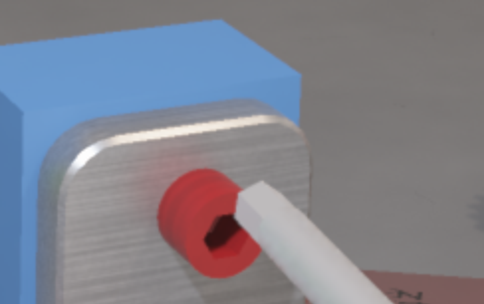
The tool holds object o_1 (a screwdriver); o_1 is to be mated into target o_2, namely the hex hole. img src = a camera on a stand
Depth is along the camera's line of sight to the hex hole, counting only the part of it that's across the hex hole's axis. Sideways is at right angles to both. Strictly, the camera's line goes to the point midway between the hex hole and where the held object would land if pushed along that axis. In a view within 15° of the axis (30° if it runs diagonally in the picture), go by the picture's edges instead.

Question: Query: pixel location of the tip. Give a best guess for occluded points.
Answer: [256, 204]
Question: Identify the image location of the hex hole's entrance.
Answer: [227, 235]
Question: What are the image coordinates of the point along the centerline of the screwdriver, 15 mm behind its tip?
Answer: [296, 246]
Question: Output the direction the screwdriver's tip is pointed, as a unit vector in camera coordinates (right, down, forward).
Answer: [-0.35, -0.25, 0.90]
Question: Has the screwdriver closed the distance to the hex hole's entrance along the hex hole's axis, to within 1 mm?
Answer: No
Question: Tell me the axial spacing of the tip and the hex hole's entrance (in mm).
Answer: 8.1
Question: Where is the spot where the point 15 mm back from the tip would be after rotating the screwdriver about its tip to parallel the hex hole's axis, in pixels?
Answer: [306, 245]
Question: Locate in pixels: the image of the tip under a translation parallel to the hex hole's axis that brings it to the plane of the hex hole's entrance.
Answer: [231, 183]
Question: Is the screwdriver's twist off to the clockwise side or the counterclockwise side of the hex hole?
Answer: counterclockwise
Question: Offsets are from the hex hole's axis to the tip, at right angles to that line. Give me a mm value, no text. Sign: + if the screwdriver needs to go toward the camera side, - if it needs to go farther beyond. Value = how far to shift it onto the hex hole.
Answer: -5.3
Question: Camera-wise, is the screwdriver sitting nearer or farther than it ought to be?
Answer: nearer
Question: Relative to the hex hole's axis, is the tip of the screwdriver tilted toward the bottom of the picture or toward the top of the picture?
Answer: Up
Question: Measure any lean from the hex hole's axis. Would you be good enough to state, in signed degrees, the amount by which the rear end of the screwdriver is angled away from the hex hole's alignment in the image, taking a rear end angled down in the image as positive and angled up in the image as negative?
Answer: +3.6°
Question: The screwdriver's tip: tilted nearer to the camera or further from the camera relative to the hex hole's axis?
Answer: Further
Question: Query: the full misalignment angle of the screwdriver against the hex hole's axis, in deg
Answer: 5.8
